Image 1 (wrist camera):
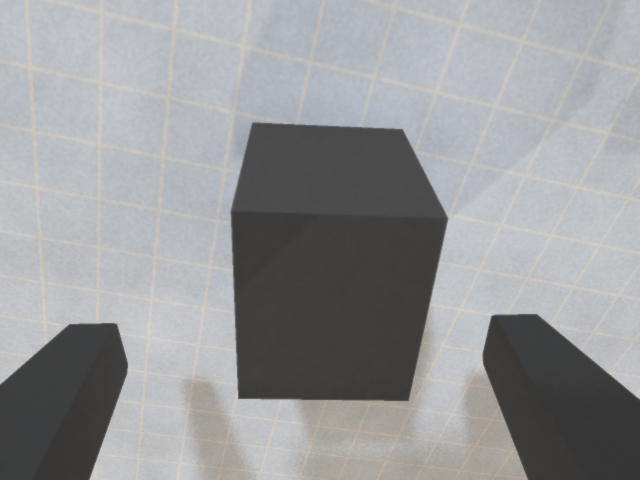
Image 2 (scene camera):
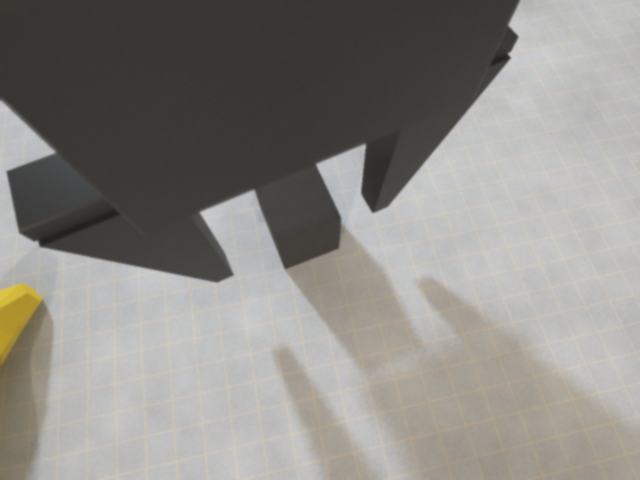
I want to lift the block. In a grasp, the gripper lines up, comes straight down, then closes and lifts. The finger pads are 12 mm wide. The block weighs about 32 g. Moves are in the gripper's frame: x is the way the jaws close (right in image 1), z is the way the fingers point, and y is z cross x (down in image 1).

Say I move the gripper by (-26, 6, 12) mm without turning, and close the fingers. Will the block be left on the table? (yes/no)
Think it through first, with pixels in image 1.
Open fingertips: (14, 326) and (336, 319)
Their height above the table: 13 mm
Way in: a finger hits the block at (378, 381).
Answer: yes

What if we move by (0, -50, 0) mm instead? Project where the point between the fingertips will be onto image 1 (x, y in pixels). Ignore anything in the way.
(301, 45)

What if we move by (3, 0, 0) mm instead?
(325, 339)

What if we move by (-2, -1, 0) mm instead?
(294, 334)

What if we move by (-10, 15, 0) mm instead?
(254, 400)

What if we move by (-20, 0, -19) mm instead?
(169, 436)
